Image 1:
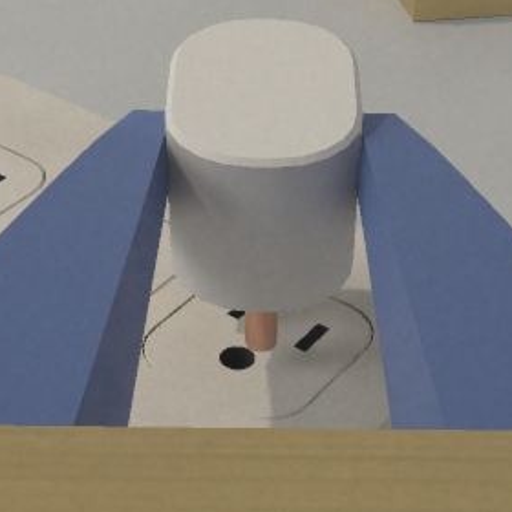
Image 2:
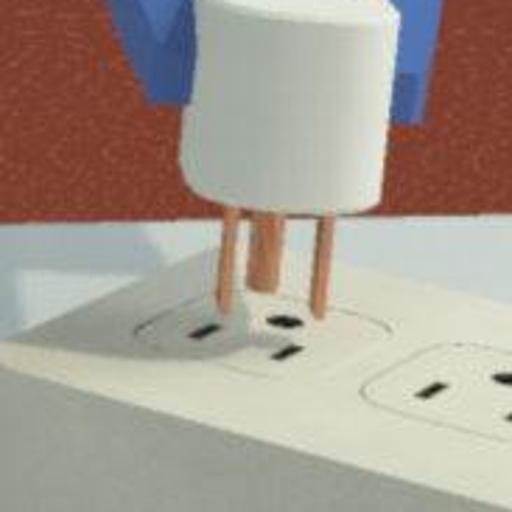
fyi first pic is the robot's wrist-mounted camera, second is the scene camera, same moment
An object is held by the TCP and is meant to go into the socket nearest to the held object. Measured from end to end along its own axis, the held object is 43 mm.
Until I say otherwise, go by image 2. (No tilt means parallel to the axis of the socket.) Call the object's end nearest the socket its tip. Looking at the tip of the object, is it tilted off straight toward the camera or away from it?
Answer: Toward
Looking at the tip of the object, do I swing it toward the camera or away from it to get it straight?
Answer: Away
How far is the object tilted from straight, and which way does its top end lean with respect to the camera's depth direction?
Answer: 4 degrees, top end away from the camera
